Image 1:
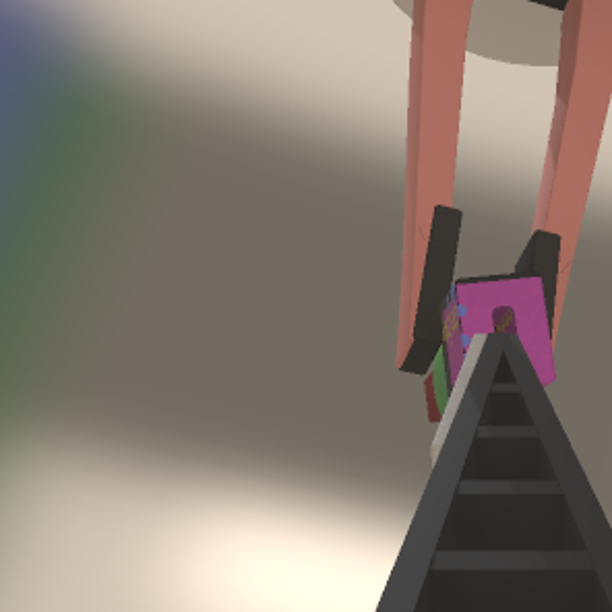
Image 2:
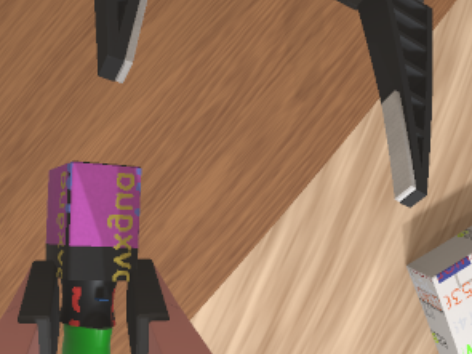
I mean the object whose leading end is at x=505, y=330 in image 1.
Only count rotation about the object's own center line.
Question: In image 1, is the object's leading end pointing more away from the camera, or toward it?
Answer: Toward

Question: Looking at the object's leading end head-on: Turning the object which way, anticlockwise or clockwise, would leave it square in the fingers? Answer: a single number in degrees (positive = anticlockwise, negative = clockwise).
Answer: -18
